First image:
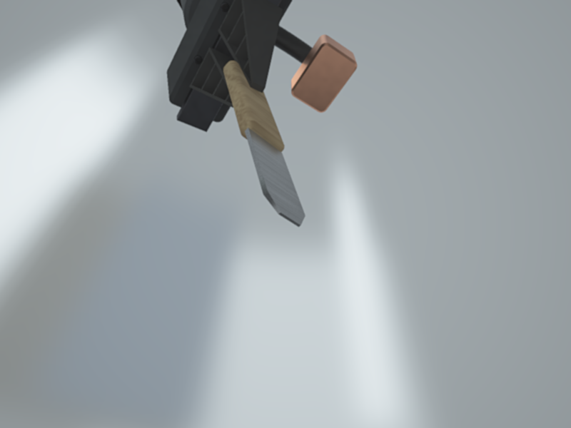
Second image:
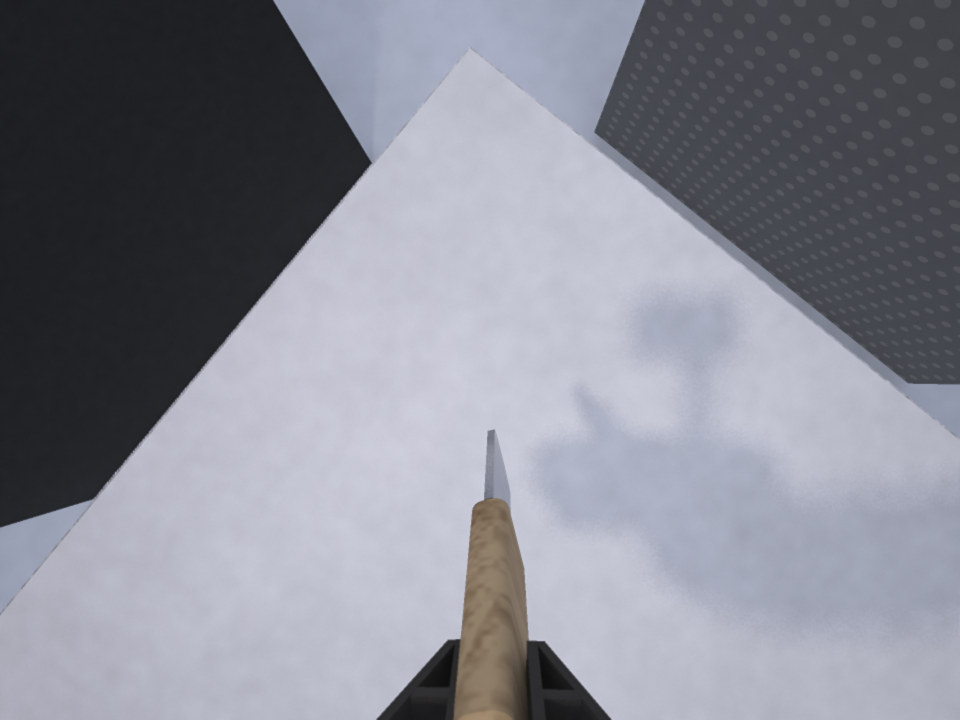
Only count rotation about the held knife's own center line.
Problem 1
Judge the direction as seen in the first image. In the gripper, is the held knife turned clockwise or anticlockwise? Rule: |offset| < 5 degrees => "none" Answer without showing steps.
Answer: Clockwise
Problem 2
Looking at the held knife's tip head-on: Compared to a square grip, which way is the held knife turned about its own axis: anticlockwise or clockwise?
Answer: Clockwise
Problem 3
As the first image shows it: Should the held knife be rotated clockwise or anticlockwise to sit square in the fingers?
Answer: Anticlockwise
